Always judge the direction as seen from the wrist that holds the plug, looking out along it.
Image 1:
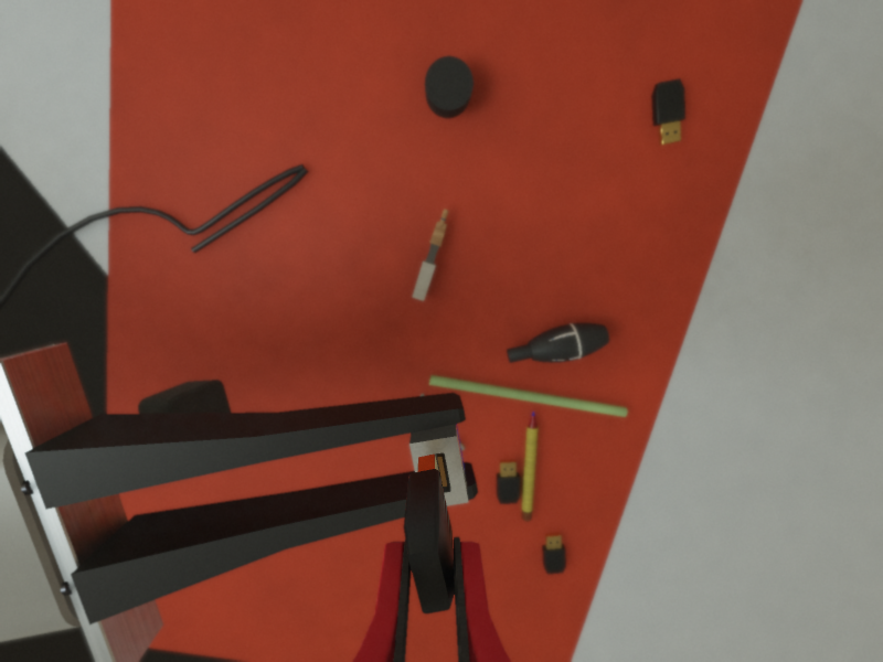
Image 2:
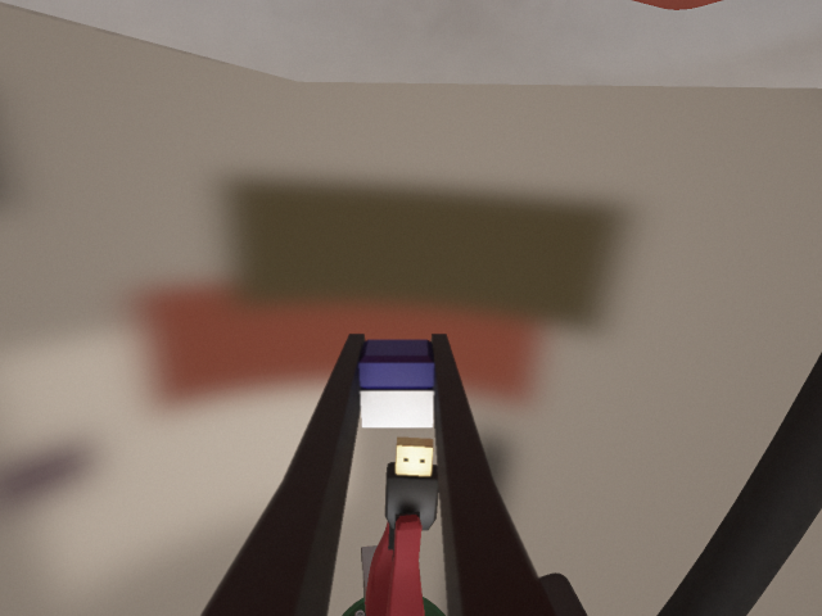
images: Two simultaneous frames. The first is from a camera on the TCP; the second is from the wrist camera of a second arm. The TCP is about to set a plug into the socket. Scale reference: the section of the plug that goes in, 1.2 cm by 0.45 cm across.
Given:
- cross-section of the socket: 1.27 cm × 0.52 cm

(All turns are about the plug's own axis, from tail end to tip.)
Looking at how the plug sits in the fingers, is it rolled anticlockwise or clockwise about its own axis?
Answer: anticlockwise
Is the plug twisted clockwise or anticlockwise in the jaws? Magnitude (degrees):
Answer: anticlockwise, 12°
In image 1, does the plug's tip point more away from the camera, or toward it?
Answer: away
